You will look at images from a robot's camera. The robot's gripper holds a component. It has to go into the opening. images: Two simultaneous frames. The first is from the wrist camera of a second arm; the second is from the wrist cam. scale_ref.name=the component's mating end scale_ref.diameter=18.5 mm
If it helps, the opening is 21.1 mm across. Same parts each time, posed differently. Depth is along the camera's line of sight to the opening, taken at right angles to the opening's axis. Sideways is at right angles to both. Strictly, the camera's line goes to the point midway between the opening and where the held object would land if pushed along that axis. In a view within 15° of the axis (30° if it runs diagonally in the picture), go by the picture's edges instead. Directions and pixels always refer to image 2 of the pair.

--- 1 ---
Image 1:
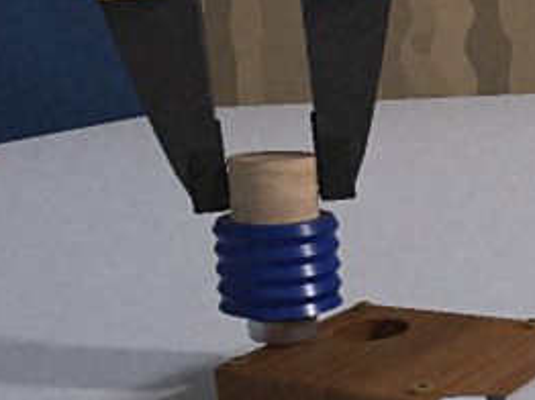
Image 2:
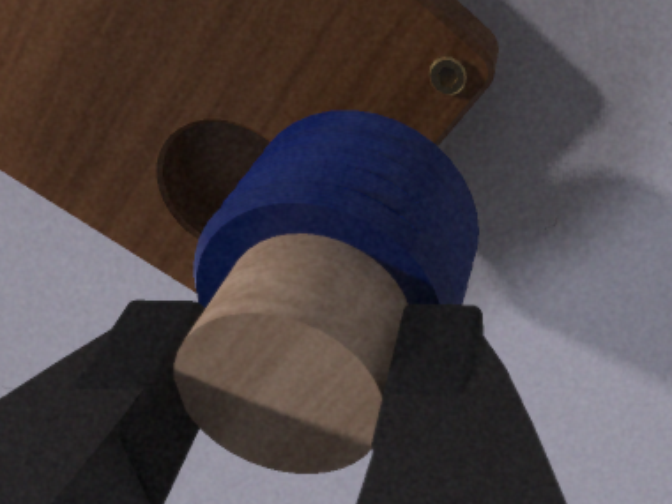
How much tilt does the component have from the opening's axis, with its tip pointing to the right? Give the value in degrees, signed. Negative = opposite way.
3
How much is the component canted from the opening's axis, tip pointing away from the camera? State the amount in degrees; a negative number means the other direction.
-2
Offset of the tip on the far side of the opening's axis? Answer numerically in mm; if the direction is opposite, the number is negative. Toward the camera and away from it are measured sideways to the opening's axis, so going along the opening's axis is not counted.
-12.8
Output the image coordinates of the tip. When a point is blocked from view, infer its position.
[378, 194]
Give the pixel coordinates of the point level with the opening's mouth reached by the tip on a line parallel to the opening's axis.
[380, 190]

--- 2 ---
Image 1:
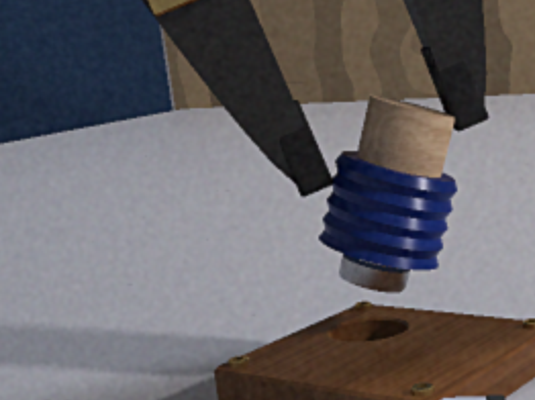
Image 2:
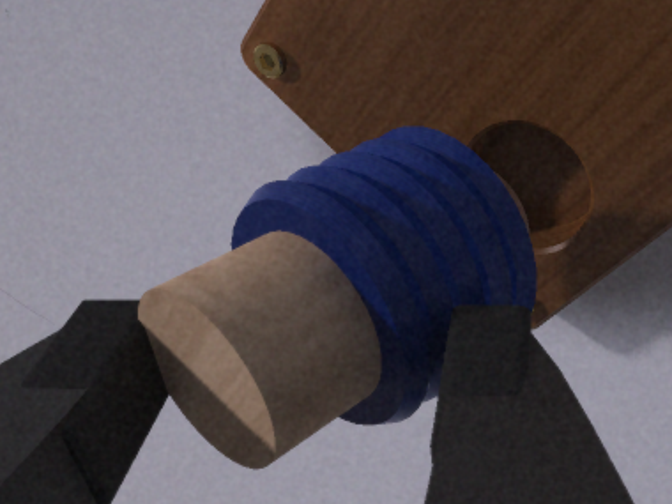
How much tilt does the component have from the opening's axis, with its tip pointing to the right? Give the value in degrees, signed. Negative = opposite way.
16
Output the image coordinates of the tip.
[481, 221]
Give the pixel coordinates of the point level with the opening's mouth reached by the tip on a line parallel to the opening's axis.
[512, 183]

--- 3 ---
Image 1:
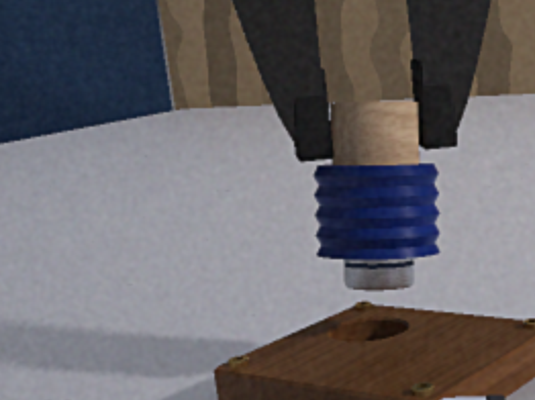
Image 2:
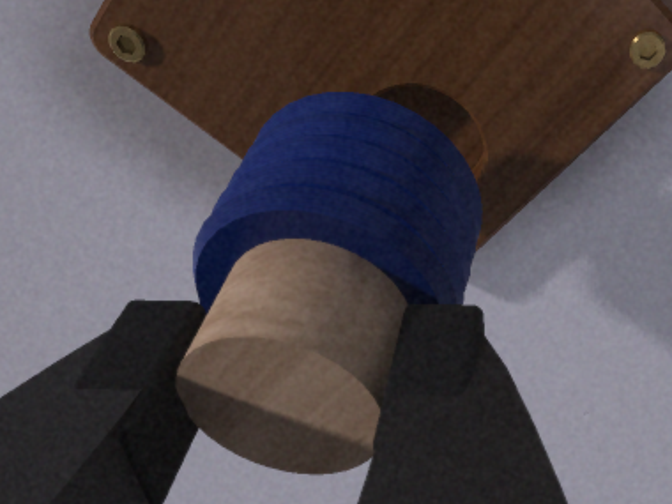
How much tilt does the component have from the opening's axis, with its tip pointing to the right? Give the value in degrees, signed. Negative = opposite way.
2
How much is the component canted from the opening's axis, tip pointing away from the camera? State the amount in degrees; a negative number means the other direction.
-7
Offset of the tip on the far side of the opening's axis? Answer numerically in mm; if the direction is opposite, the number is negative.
-2.0
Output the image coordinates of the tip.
[380, 167]
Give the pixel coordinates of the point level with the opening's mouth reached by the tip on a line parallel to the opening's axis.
[392, 130]

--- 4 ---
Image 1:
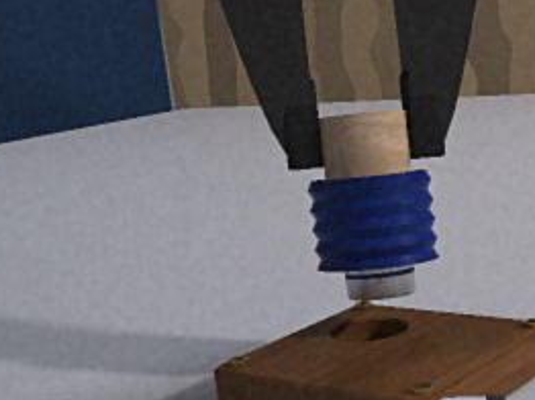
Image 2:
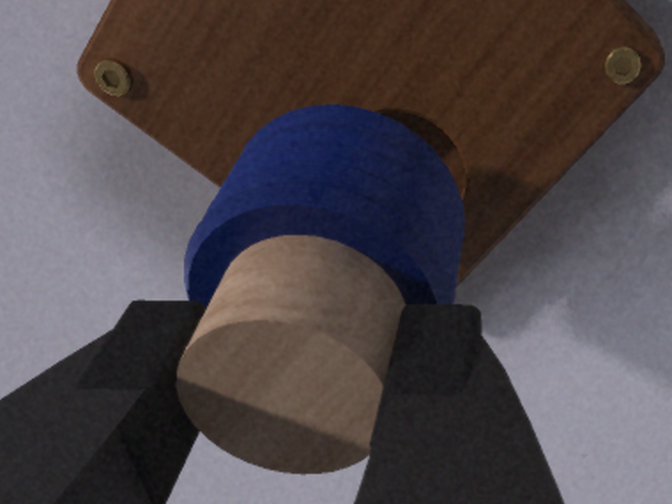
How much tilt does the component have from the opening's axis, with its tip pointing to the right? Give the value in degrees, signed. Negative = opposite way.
-4
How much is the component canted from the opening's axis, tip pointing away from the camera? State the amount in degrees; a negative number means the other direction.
-6
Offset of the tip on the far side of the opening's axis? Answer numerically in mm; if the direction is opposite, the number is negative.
0.0
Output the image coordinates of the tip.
[360, 186]
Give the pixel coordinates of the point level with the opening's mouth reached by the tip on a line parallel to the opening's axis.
[372, 164]

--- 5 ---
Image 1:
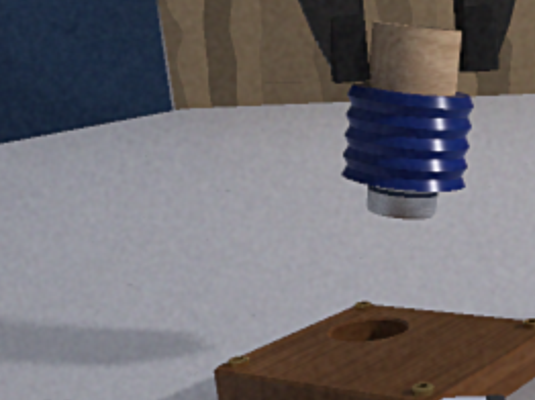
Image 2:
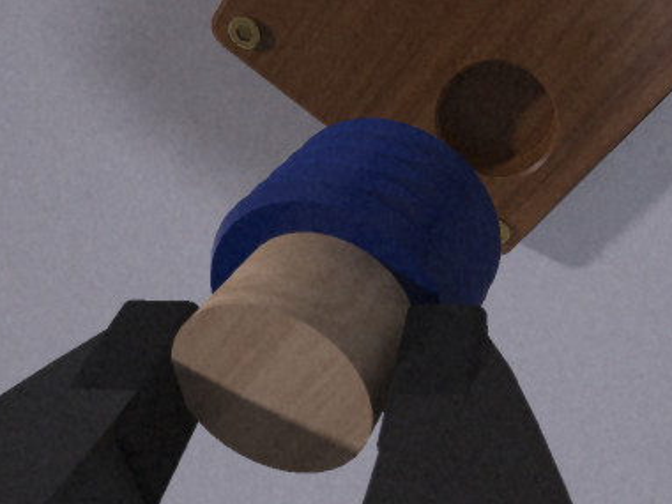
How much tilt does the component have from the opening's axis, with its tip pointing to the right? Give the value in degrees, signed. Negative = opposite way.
10
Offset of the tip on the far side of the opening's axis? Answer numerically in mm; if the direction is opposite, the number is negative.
3.5
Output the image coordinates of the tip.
[408, 205]
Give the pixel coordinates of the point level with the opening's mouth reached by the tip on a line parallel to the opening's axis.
[432, 126]

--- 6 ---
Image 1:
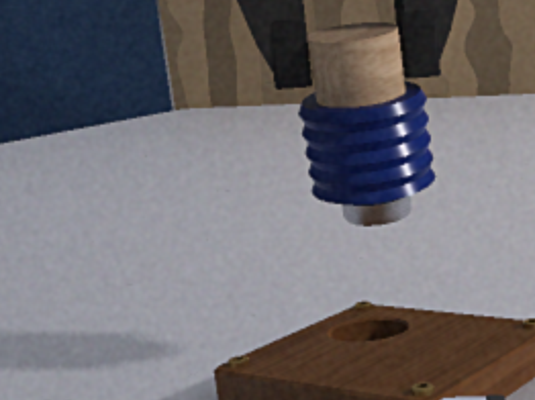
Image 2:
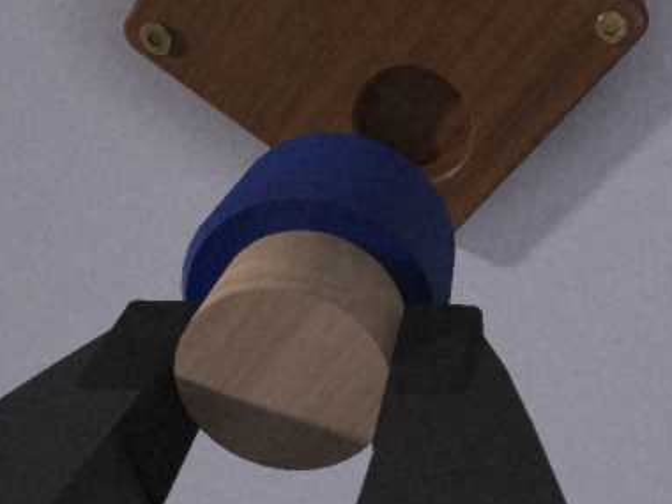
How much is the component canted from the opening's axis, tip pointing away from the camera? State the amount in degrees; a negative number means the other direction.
10
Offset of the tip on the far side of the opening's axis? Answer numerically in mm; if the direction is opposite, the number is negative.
4.4
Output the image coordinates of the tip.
[352, 224]
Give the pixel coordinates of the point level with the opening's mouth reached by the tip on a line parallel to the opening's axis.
[383, 139]
